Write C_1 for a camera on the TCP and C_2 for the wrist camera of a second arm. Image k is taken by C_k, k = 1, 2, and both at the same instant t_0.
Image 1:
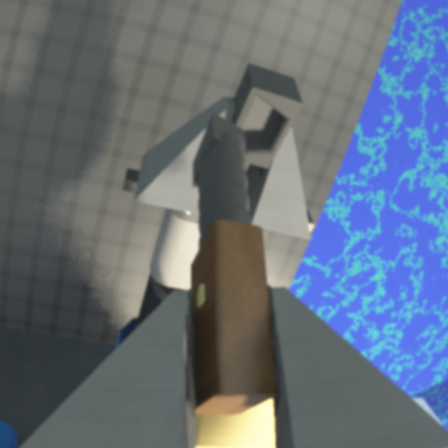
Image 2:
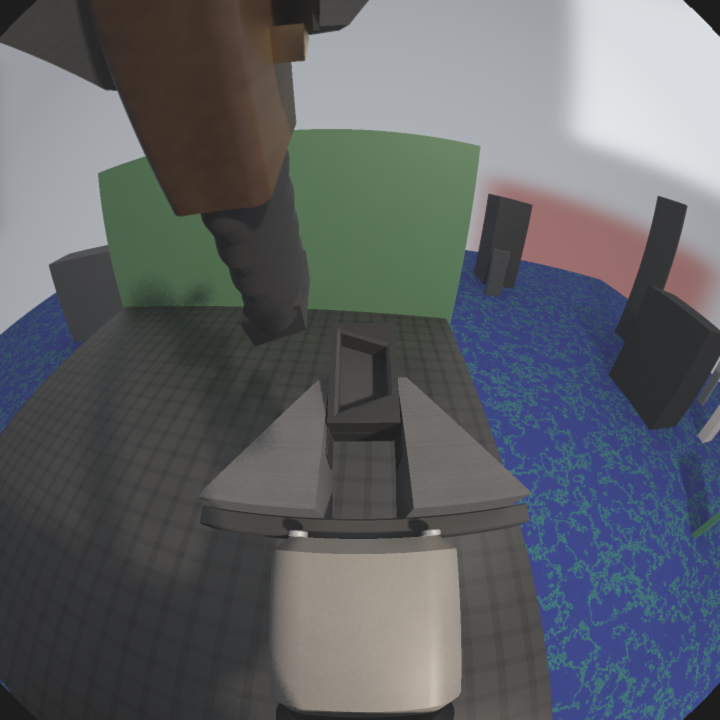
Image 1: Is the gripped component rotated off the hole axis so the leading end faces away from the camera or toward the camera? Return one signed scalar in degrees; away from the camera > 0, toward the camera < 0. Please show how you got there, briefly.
If it were straight, the gripped component would be seen about 35° from end-on
It's seen about 43° from end-on
Its tail end leans 43 - 35 = 8° away from the camera, so its leading end points toward the camera
Answer: -8
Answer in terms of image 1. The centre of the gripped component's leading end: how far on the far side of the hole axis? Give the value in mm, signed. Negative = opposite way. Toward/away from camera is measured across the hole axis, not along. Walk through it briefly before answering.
Image 1: leading end at [219, 140], hole at [261, 130]
Image 2: leading end at [284, 305], hole at [363, 368]
Let g be the gap along the axis, d the offset away from image 1's camera, and s the offset to the right in image 1
s ≈ -15.6 mm
In image 1 it looks 1.1 mm out along the axis: 0.56 g + 0.82 d + 0.07 s = 1.1
In image 2 it looks 16.4 mm out along the axis: 0.46 g - 0.8 d + 0.38 s = 16.4
Solving: g = 24.3 mm, d = -13.9 mm
Answer: -13.9
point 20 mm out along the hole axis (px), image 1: [266, 160]
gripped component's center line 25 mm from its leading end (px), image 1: [222, 197]
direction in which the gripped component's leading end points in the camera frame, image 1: [-0.04, -0.87, 0.49]
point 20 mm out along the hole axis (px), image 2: [362, 332]
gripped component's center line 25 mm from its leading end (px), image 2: [263, 237]
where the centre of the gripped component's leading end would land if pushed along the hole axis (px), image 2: [301, 352]
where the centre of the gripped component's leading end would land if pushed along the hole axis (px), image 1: [218, 105]
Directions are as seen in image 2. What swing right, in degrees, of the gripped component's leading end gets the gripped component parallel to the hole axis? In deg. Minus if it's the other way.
2
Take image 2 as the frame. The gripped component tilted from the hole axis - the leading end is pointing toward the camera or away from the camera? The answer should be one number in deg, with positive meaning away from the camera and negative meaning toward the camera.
8
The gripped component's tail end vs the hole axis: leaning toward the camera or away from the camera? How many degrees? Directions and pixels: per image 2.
toward, 8°
